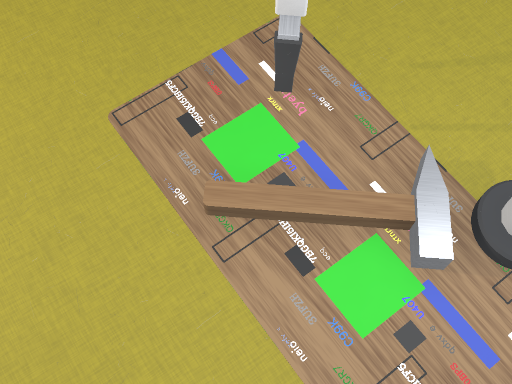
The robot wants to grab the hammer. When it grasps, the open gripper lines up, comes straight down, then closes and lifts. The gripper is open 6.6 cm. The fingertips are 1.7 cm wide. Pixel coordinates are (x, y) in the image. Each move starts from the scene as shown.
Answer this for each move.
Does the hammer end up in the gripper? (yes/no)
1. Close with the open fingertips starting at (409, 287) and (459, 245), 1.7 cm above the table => no
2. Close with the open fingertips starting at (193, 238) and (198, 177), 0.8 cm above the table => no
